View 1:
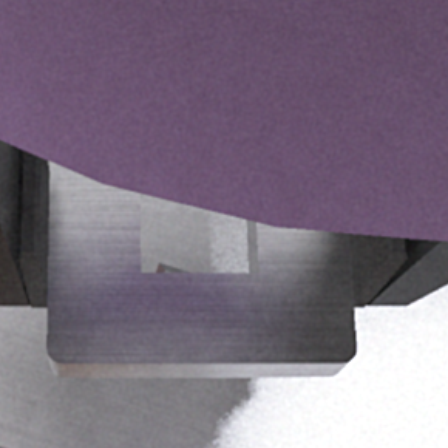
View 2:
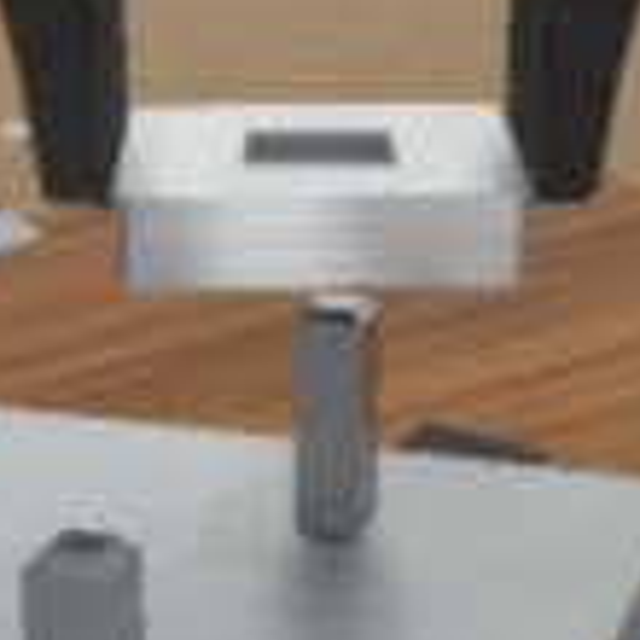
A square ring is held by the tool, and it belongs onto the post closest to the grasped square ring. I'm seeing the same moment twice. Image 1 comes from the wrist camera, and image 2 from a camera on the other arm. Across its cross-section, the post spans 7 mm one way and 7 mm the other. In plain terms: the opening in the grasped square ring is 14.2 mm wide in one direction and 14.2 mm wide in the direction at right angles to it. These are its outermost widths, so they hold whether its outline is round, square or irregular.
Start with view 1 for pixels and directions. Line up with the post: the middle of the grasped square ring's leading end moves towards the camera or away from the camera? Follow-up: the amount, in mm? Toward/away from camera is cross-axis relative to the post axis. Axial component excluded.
Towards, 5 mm
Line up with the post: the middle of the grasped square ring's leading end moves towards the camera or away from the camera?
Towards
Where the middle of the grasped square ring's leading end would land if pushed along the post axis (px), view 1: [188, 259]
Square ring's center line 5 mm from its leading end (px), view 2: [318, 183]
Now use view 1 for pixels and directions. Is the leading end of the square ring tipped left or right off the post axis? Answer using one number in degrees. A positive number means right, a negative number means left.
0
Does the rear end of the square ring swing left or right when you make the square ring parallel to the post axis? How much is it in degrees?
0°
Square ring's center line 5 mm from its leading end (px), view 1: [196, 227]
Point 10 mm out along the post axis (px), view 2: [337, 201]
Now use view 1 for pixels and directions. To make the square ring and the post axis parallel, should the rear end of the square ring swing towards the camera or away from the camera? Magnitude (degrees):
0°
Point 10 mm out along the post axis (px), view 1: [180, 267]
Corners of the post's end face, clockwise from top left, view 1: [165, 270], [196, 280], [186, 310], [155, 300]
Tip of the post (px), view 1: [175, 290]
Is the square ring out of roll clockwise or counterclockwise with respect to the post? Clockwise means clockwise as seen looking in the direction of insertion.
Counterclockwise
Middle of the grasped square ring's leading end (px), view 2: [318, 234]
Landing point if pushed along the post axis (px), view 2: [318, 314]
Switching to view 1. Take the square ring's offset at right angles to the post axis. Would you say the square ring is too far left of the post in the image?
No
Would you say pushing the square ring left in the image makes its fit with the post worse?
No
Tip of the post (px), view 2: [336, 300]
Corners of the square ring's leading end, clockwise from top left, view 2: [136, 188], [494, 186], [530, 288], [114, 291]
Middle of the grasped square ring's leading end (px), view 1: [193, 240]
